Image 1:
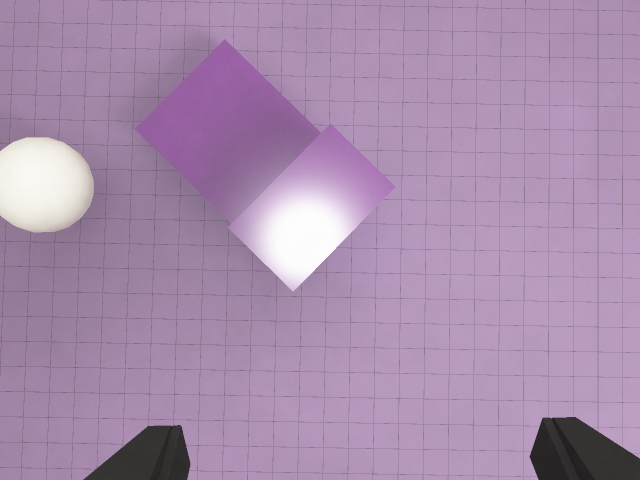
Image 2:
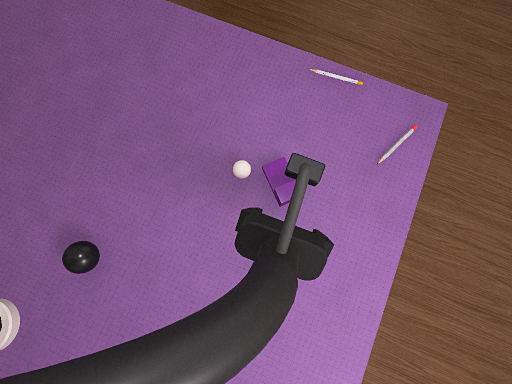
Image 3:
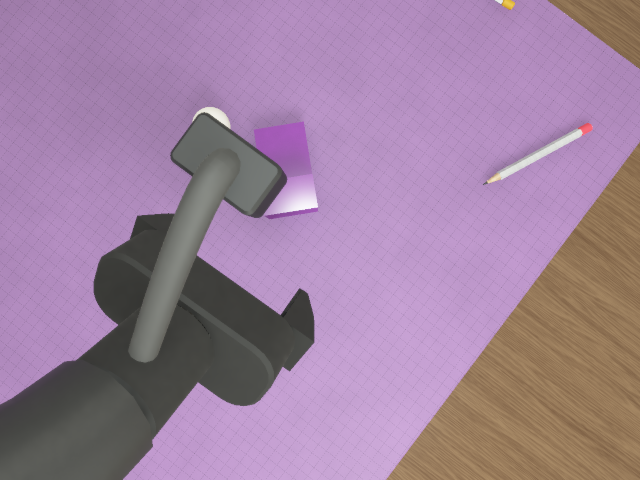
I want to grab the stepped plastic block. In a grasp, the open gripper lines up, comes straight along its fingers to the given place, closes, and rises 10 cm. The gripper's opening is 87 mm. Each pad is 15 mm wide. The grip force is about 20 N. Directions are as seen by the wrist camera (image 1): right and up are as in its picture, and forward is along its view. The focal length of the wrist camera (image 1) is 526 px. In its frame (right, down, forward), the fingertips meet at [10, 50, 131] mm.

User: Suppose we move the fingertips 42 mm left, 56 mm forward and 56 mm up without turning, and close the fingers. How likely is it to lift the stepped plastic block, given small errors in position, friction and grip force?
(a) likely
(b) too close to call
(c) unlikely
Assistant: c
